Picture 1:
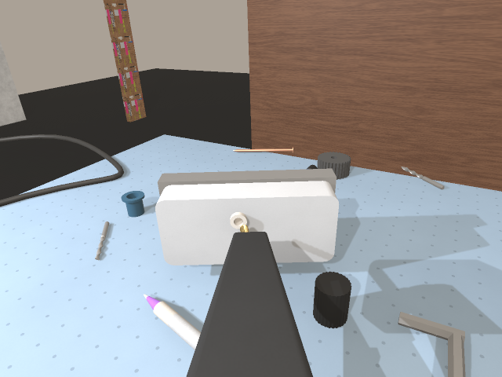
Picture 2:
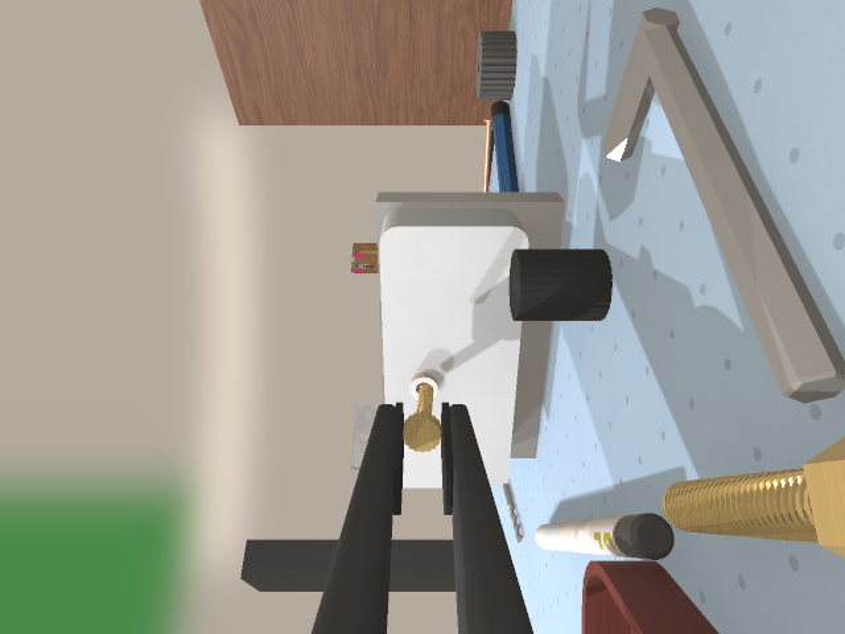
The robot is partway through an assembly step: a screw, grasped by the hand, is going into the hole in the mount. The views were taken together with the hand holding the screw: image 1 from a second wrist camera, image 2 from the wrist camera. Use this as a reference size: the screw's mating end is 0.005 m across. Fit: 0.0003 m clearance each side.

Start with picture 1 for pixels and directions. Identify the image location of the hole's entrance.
(238, 221)
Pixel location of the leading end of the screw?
(244, 228)
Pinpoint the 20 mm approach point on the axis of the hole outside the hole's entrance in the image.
(237, 241)
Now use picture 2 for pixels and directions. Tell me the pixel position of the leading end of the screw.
(426, 389)
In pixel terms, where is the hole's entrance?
(423, 389)
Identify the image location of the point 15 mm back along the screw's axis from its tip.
(424, 411)
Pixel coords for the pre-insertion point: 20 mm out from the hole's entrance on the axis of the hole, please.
(423, 423)
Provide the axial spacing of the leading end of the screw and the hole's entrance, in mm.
5
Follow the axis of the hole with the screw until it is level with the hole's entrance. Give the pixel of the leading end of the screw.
(426, 381)
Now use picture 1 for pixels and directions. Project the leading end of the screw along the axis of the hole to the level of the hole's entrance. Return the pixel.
(244, 223)
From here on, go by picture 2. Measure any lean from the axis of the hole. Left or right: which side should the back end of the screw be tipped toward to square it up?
Right
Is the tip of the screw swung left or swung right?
It's swung right.
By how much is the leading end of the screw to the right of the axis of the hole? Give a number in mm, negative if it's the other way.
+1
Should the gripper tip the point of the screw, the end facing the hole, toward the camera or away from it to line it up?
Toward the camera
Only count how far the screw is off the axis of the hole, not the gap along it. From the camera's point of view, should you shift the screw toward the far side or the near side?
The far side
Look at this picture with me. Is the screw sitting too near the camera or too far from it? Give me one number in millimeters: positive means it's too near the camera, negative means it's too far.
+3 mm
